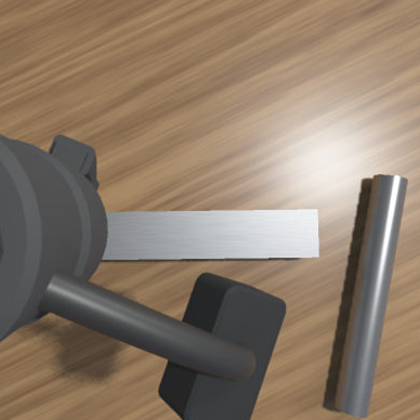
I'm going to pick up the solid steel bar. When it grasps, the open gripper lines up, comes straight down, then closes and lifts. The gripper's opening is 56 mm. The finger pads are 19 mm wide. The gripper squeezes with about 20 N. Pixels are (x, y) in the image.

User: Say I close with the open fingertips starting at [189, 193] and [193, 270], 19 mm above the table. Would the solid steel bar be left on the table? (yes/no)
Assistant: no
